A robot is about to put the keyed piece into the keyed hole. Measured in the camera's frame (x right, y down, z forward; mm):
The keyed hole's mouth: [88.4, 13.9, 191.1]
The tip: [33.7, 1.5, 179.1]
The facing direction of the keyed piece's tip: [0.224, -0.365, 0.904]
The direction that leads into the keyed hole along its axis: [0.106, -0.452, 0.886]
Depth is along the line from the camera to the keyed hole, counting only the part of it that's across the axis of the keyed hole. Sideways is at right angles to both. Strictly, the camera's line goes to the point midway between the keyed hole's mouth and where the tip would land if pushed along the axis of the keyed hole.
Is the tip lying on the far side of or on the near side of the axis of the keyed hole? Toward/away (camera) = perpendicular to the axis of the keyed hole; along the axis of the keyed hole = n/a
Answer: near side
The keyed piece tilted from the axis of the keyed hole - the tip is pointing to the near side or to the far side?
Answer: far side
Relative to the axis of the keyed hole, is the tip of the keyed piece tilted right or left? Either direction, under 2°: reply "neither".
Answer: right
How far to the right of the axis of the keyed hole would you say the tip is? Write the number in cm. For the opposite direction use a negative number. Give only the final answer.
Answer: -4.1
